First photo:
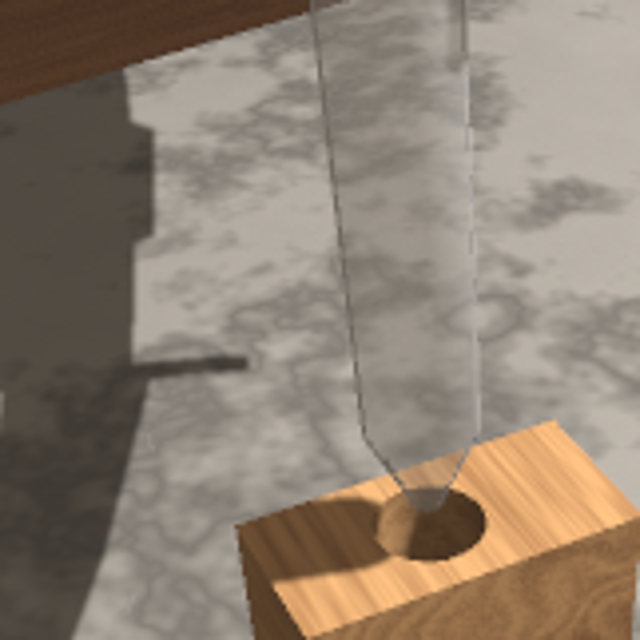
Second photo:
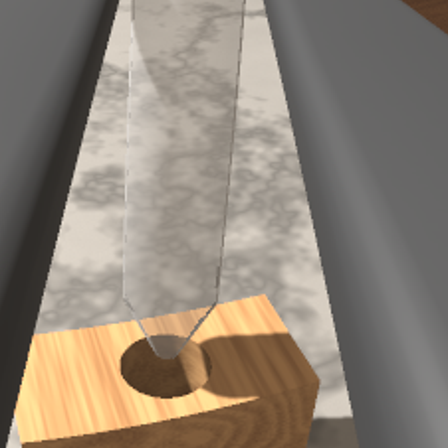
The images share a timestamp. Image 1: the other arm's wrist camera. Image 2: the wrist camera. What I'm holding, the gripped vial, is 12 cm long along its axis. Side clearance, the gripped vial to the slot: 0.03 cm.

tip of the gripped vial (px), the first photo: (427, 501)
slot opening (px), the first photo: (429, 523)
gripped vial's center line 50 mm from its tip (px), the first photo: (408, 261)
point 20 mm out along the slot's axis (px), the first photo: (425, 433)
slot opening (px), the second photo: (165, 365)
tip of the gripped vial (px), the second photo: (166, 351)
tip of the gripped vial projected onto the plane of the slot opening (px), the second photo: (166, 365)
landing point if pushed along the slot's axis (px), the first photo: (428, 523)

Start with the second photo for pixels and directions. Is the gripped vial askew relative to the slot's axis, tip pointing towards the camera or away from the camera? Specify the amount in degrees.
towards, 4°

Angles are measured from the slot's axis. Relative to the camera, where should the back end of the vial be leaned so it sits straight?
Toward the camera

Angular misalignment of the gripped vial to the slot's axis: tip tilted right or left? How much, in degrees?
left, 2°

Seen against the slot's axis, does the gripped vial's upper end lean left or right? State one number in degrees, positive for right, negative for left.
2
